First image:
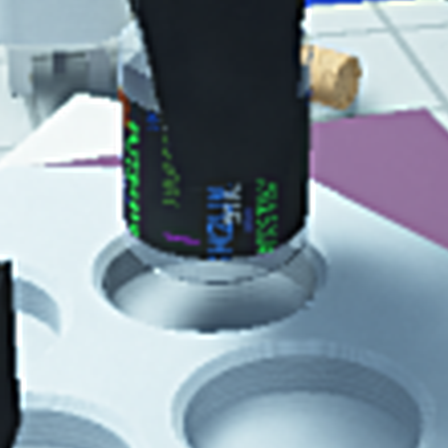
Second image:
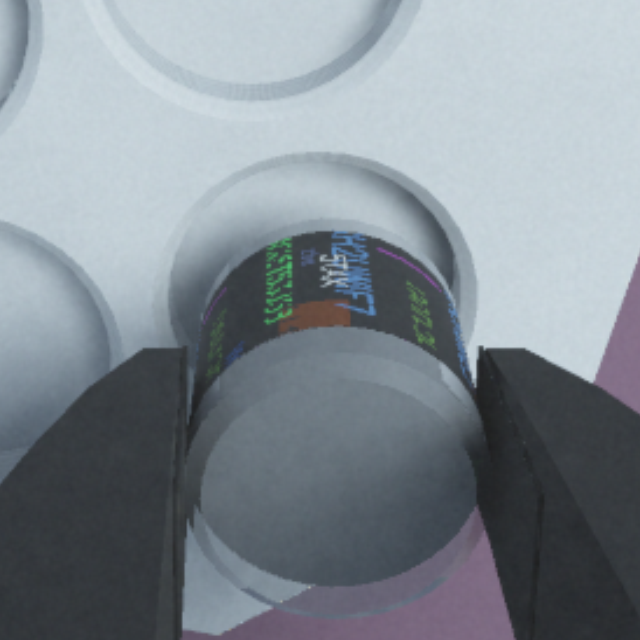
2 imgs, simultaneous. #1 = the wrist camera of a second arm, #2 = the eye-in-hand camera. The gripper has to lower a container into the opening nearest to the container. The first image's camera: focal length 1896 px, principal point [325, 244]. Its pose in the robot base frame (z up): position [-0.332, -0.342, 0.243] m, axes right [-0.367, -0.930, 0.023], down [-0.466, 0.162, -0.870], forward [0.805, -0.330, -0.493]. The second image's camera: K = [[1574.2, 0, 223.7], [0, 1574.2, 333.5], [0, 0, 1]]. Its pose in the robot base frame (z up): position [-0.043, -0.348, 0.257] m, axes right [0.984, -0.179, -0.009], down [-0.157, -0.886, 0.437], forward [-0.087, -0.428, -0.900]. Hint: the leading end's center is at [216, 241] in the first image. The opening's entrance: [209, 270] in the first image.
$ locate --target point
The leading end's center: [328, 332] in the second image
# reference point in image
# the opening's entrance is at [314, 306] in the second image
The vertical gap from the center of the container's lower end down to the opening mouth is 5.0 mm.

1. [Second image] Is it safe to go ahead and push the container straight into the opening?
Yes. It's lined up and straight, so guide it straight in.
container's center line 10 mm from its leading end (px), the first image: [215, 193]
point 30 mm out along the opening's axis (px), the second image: [325, 416]
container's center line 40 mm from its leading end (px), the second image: [337, 495]
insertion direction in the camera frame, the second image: [0.01, -0.44, 0.90]
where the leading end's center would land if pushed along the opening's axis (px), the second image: [326, 315]
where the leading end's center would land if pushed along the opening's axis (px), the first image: [216, 265]

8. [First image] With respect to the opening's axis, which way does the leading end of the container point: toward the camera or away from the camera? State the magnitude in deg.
away, 1°
